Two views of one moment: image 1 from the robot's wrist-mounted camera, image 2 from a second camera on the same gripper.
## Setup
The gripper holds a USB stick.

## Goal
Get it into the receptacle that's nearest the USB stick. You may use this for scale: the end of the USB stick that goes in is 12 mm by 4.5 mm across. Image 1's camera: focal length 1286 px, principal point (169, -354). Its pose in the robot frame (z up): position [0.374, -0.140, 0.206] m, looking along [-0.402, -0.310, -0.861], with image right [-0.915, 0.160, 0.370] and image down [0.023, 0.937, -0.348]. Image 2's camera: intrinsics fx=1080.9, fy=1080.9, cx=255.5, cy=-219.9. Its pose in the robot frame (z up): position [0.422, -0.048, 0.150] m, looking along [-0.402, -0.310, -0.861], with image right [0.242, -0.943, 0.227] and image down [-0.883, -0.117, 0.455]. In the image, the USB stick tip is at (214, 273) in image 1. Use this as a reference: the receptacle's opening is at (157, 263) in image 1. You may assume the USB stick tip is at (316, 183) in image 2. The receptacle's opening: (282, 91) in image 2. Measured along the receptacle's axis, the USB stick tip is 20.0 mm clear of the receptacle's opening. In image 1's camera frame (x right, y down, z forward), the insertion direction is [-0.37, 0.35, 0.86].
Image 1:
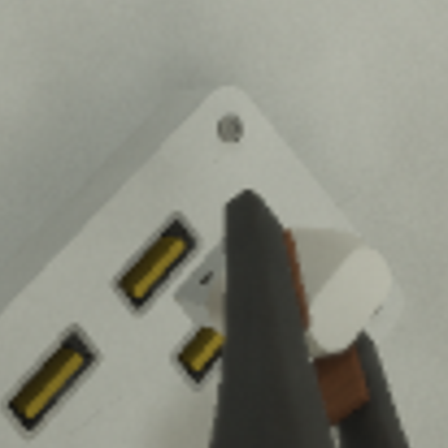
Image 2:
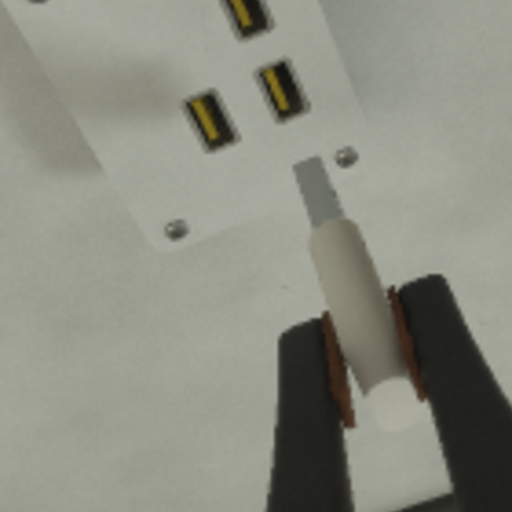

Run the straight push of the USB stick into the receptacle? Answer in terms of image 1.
Yes. It's lined up and straight, so guide it straight in.
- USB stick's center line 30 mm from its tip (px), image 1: (326, 294)
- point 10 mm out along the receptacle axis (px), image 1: (184, 268)
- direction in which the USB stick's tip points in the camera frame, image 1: [-0.37, 0.35, 0.86]
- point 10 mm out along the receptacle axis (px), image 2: (298, 135)
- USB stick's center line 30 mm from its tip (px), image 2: (380, 366)
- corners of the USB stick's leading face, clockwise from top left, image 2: (291, 164), (318, 152), (340, 201), (313, 213)
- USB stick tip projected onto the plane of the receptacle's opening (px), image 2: (283, 90)
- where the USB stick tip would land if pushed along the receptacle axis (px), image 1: (157, 262)

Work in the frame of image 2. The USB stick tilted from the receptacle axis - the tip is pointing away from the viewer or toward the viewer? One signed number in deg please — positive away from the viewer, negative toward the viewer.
0
